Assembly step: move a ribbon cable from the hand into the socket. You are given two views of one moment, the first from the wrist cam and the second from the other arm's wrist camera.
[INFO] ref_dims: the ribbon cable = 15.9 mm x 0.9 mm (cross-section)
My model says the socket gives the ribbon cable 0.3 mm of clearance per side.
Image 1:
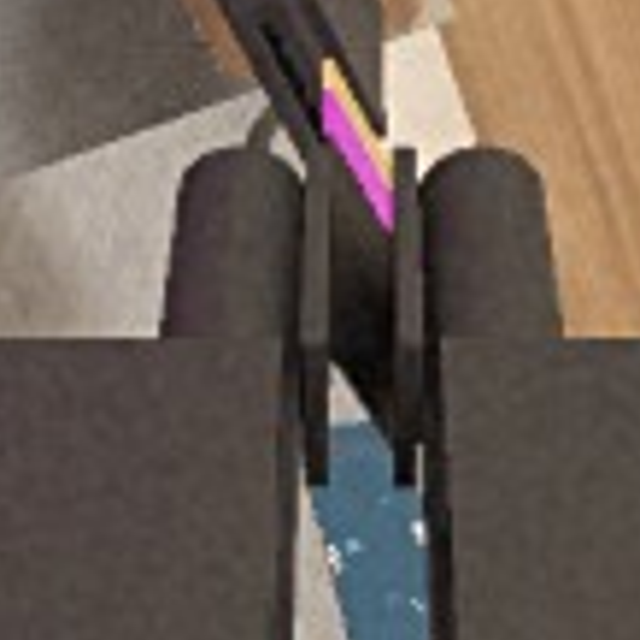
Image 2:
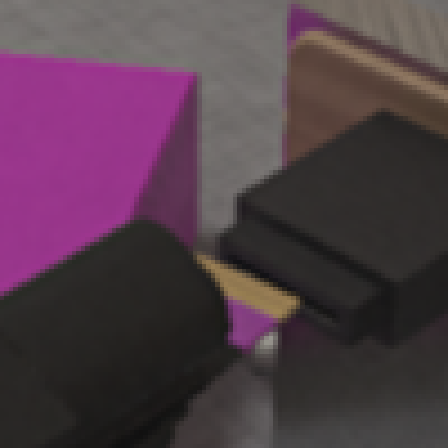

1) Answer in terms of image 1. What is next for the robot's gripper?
Tilt the ribbon cable's rear end 7.5° to the near side, pivoting on its tip. Move the ribbon cable 6.2 mm left and 2.1 mm to the far side. Then guide it straight in.
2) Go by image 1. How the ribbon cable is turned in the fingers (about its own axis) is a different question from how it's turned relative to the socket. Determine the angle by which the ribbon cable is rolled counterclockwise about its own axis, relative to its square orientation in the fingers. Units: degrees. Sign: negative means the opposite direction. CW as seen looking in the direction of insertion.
22.7
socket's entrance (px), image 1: [297, 89]
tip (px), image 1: [359, 118]
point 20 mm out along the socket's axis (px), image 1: [291, 211]
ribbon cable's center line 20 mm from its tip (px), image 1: [362, 270]
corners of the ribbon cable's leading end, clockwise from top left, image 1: [322, 61], [331, 58], [393, 171], [385, 174]
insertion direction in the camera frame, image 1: [0.00, -0.64, 0.77]
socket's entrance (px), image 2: [282, 289]
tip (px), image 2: [240, 276]
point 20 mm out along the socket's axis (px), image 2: [157, 368]
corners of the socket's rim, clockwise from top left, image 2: [230, 255], [337, 315], [336, 325], [230, 265]
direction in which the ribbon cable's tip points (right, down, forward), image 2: [0.69, -0.54, 0.49]
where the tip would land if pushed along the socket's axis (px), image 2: [288, 246]
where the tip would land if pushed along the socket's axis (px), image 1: [359, 74]
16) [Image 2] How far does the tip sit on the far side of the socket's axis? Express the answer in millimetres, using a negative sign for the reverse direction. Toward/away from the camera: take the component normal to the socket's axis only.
-5.4
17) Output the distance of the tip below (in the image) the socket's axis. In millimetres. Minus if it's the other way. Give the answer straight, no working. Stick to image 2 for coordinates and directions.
-3.8
